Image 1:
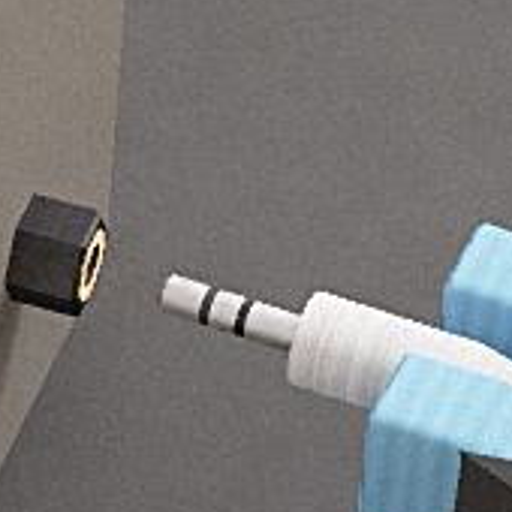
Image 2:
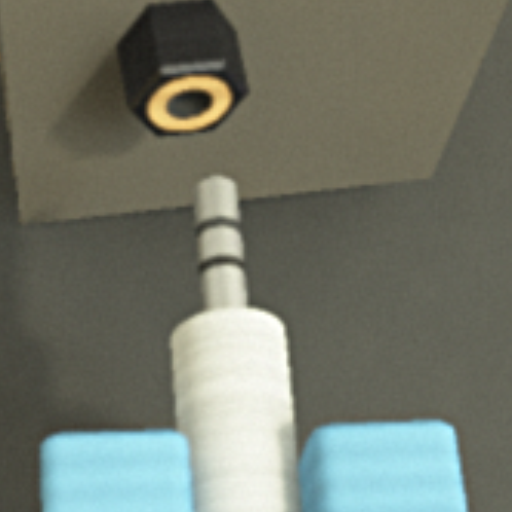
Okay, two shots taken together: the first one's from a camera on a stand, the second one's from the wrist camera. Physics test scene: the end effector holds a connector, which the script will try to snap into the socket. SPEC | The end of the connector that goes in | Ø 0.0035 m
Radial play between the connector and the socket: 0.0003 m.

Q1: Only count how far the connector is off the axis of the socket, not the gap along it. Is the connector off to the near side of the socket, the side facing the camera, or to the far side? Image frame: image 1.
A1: far

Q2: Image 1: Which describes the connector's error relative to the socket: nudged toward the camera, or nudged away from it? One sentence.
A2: It's nudged away from the camera.

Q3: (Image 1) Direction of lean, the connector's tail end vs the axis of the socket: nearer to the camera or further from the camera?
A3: nearer

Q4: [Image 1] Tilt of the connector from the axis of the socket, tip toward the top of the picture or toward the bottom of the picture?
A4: up

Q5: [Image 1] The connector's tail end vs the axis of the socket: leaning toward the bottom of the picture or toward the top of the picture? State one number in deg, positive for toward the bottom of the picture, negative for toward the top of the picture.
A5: 3

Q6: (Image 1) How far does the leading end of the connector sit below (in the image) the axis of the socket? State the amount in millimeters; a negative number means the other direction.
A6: 0.6
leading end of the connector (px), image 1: (163, 291)
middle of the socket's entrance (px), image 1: (91, 265)
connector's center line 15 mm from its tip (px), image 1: (315, 341)
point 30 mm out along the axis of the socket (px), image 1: (408, 349)
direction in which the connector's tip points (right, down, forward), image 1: [-0.90, -0.31, 0.29]
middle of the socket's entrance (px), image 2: (189, 103)
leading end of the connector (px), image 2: (214, 184)
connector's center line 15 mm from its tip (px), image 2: (228, 348)
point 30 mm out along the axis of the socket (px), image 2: (255, 439)
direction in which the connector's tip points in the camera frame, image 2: [-0.05, -0.93, 0.37]
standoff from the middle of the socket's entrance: 6.7 mm
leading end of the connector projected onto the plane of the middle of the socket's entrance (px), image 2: (200, 116)
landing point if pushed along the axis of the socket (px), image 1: (94, 273)

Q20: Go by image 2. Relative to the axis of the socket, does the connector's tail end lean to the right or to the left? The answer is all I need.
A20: left

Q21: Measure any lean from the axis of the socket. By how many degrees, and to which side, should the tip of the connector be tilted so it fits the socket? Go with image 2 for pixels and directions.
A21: 5° to the left
